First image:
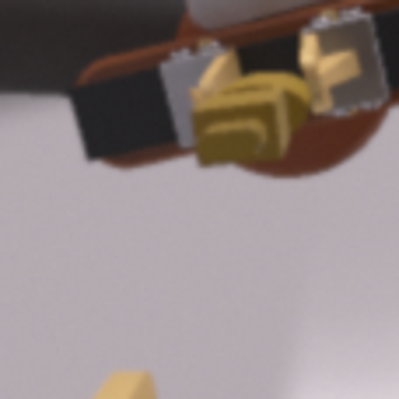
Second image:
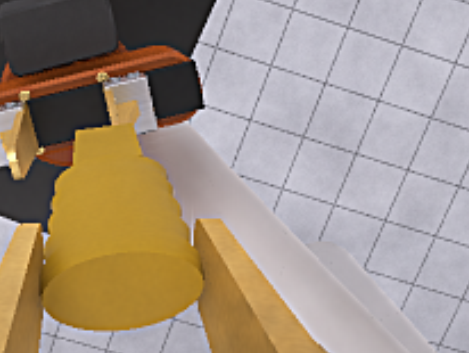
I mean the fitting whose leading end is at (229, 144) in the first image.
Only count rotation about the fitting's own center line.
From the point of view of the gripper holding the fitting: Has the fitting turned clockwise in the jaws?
no
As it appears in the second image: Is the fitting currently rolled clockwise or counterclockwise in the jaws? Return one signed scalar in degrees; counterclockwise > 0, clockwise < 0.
6
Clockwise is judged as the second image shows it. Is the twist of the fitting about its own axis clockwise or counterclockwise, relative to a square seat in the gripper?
counterclockwise
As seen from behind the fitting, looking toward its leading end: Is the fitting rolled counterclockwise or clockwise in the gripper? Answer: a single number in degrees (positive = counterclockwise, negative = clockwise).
6
